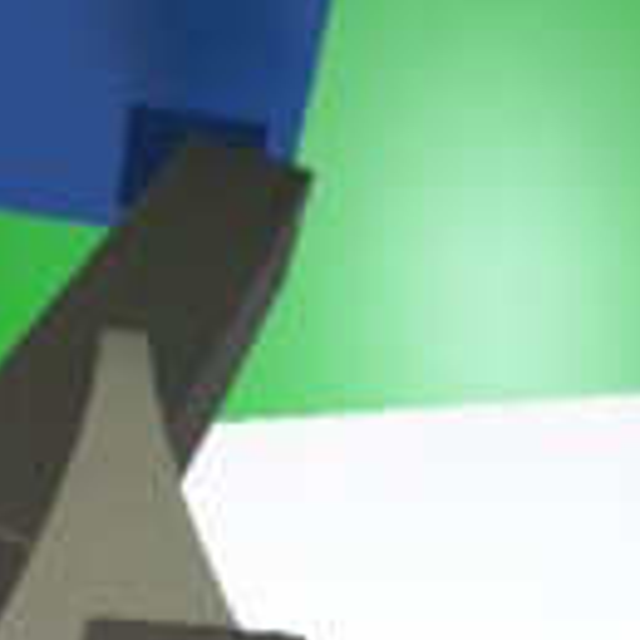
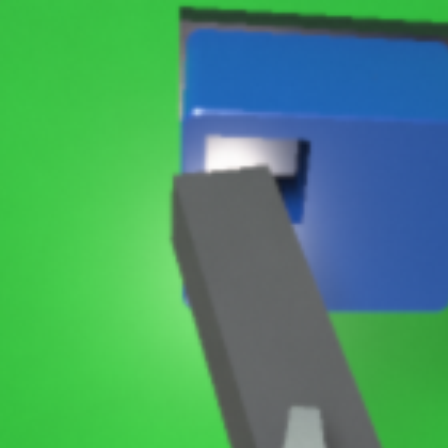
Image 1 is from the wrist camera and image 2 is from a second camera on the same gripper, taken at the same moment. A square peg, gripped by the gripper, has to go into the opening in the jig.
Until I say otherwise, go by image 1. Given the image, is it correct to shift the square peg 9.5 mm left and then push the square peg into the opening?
Not yet. Swing the square peg's back end 14 degrees right and 14 degrees away from the camera, pivoting on its leading end. Then make that move, and push it straight in.
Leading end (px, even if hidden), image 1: [240, 205]
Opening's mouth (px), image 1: [189, 166]
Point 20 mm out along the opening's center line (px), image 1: [177, 244]
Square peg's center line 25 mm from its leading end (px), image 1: [196, 273]
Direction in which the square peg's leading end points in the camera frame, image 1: [0.33, -0.37, 0.87]
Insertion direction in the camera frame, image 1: [0.12, -0.62, 0.77]
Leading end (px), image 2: [217, 201]
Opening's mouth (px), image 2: [257, 182]
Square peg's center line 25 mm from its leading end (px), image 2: [246, 286]
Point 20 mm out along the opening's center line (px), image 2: [261, 231]
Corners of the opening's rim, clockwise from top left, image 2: [207, 136], [311, 140], [302, 224], [206, 222]
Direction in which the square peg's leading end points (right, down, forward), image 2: [-0.32, -0.78, 0.53]
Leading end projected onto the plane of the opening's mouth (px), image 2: [217, 181]
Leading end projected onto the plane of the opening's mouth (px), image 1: [243, 174]
